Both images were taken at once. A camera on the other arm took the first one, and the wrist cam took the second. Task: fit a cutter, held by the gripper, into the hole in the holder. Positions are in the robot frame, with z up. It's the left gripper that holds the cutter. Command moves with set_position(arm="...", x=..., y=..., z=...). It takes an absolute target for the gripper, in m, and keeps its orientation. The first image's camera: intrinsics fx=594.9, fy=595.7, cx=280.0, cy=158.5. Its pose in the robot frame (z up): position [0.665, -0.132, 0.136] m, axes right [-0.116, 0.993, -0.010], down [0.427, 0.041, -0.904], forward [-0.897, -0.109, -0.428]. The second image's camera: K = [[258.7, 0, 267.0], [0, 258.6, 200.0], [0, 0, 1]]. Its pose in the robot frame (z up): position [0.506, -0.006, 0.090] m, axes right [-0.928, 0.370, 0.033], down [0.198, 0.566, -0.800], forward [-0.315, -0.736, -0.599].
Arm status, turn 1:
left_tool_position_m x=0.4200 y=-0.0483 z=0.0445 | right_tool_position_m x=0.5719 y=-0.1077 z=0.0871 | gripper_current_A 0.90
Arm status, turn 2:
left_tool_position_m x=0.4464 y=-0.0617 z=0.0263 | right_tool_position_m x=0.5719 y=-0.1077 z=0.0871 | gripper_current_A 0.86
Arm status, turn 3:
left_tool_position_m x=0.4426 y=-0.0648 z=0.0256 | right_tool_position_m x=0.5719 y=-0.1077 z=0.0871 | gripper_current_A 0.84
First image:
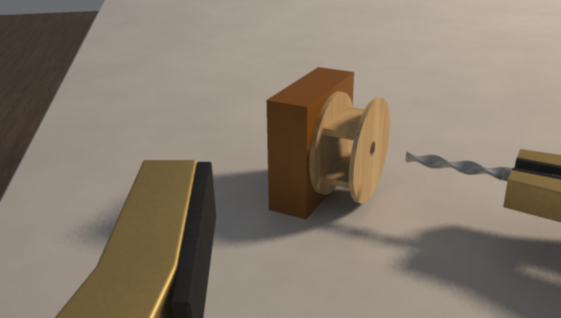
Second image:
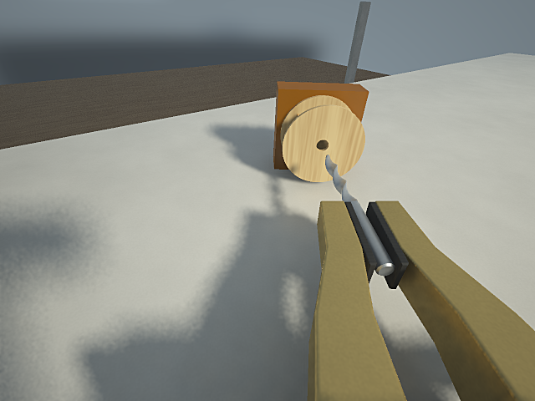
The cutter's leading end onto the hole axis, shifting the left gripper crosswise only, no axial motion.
set_position(arm="left", x=0.4426, y=-0.0648, z=0.0263)
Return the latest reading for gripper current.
0.84 A
